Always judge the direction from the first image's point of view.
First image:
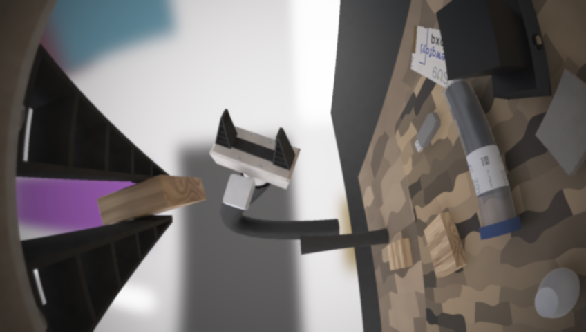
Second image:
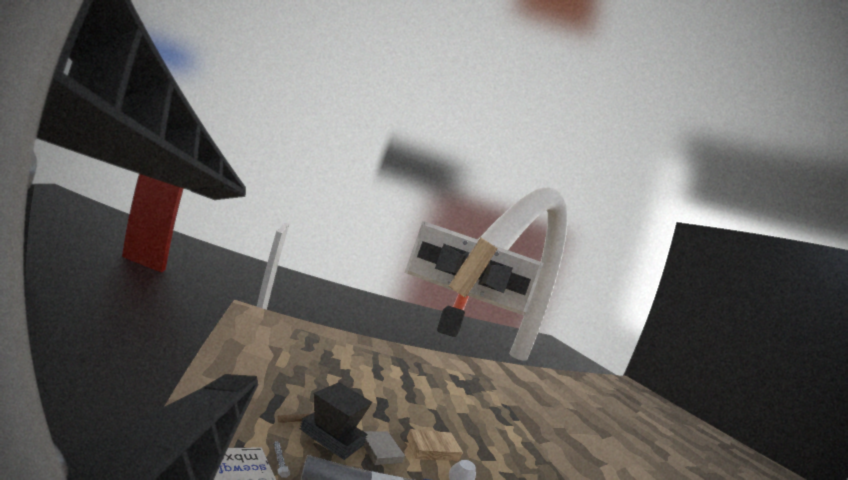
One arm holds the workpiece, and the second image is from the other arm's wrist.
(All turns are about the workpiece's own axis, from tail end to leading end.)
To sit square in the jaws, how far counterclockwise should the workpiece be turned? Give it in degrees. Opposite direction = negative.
-14
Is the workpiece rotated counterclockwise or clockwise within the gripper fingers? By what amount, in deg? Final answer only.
14 degrees counterclockwise
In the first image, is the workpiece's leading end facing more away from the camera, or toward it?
away
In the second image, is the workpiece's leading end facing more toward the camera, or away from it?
toward
